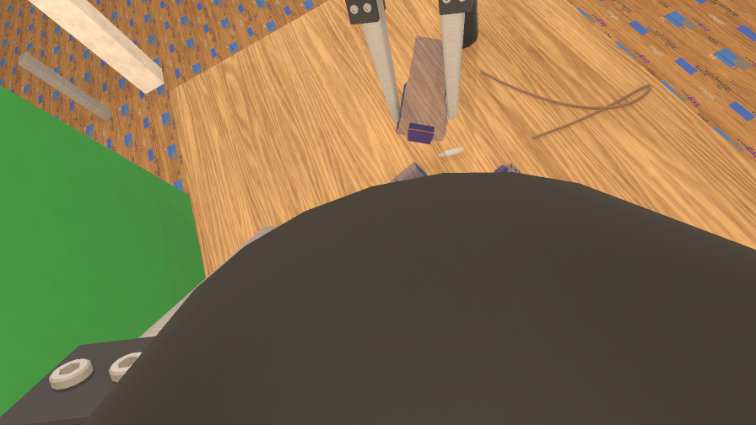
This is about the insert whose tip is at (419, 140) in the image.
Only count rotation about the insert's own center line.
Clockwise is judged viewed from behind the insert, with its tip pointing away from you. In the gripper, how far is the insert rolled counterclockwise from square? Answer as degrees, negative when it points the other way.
18.7
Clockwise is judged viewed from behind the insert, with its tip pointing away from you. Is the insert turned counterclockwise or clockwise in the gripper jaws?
Counterclockwise
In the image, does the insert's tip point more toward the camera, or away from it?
Toward
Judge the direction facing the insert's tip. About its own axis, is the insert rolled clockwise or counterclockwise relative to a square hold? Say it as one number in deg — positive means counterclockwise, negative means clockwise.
-18.7
